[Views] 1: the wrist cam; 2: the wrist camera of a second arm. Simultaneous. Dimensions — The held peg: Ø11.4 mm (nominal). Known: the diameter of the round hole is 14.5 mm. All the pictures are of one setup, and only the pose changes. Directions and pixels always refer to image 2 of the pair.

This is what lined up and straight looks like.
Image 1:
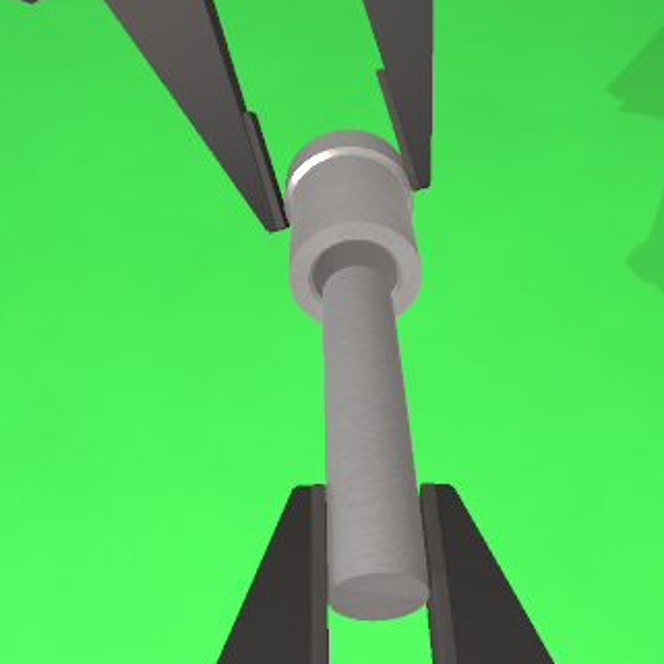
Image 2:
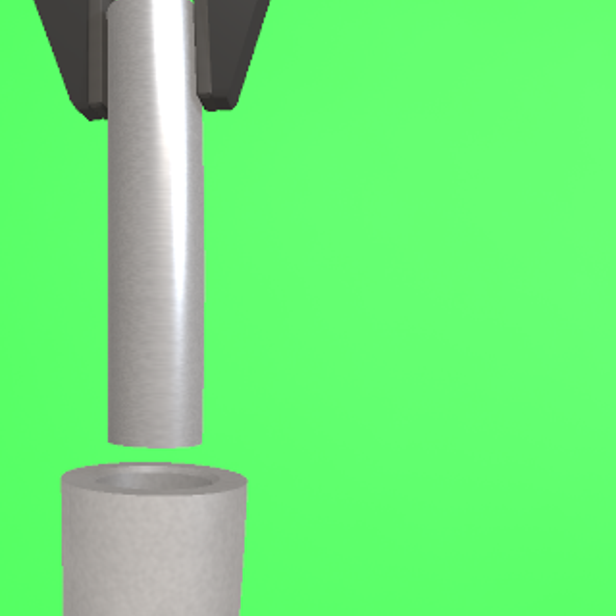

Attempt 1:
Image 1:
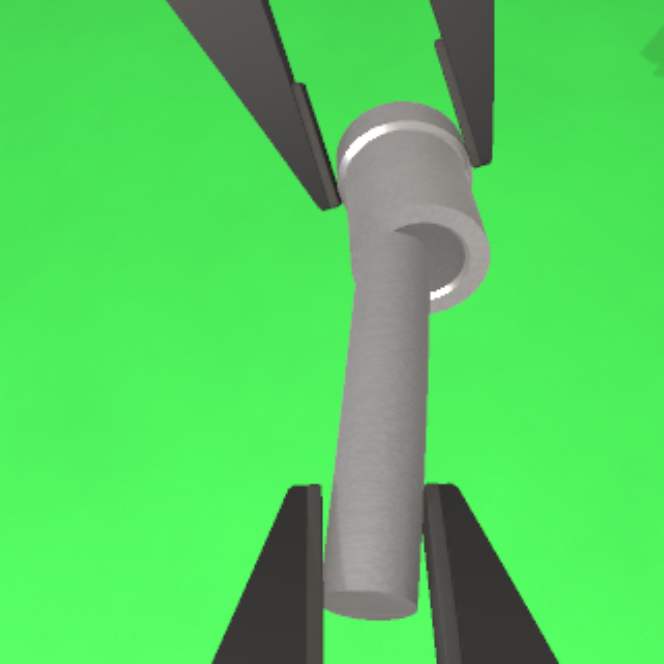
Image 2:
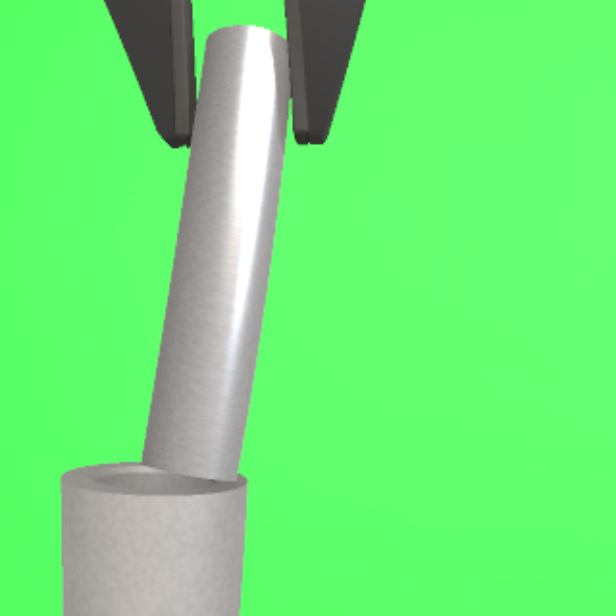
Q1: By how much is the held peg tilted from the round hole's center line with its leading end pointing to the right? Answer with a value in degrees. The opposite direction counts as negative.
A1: -8.4

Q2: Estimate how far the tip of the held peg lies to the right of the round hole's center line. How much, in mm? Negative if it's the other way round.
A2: +4.1
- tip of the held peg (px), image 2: (188, 472)
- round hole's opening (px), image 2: (154, 476)

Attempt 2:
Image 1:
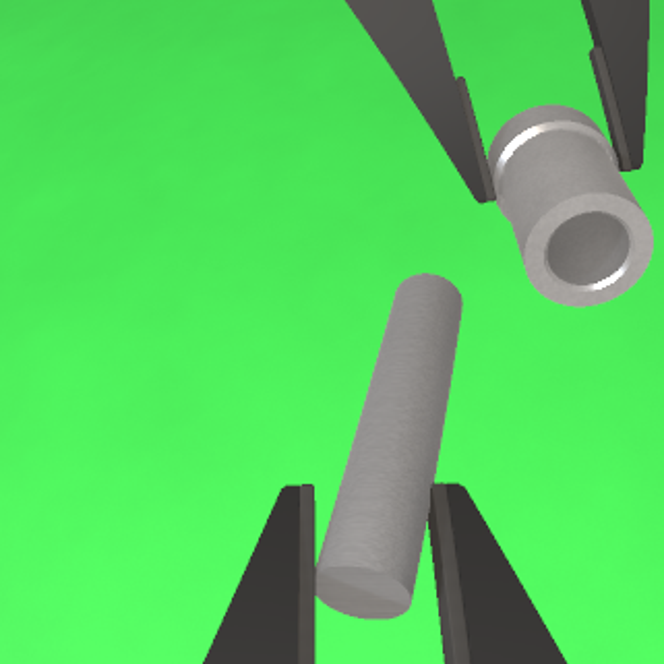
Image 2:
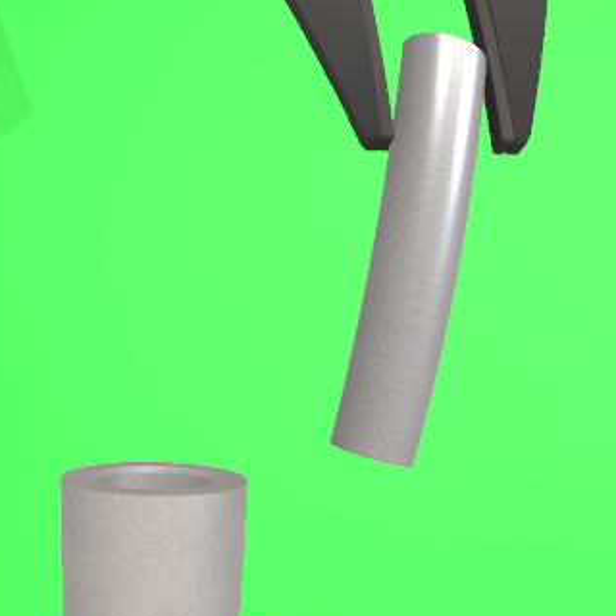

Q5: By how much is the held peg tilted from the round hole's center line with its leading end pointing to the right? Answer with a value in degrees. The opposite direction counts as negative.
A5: -10.9

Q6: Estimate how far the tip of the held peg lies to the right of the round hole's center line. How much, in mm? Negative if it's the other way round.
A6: +27.2
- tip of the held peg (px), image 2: (371, 453)
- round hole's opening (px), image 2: (154, 476)

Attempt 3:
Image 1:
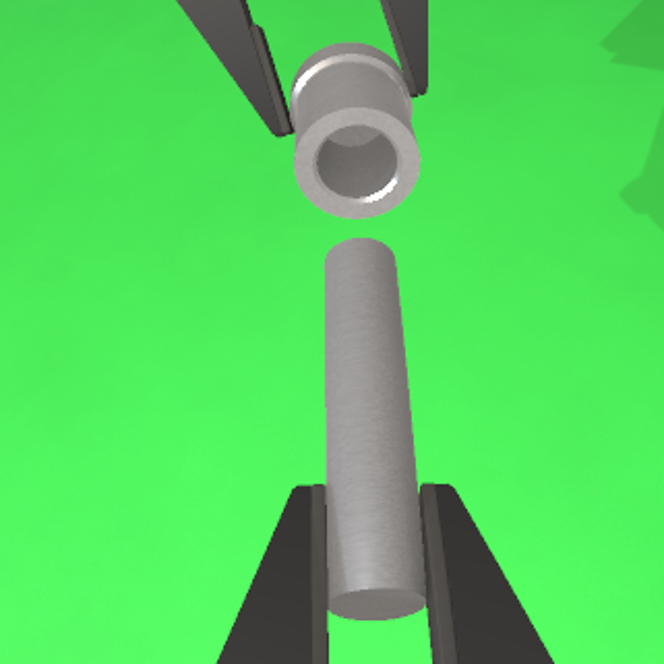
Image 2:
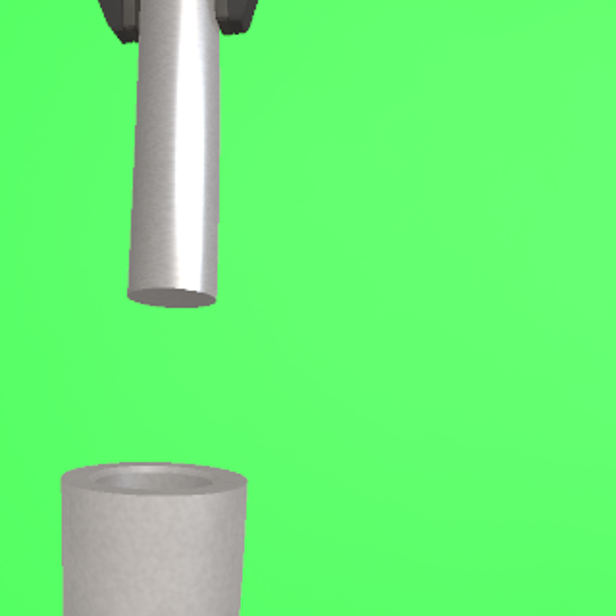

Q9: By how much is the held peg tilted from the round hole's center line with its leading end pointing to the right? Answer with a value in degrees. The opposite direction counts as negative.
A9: -2.2

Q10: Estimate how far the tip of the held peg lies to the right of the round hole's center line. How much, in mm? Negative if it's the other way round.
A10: +1.9
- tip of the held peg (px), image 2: (171, 298)
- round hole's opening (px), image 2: (154, 476)
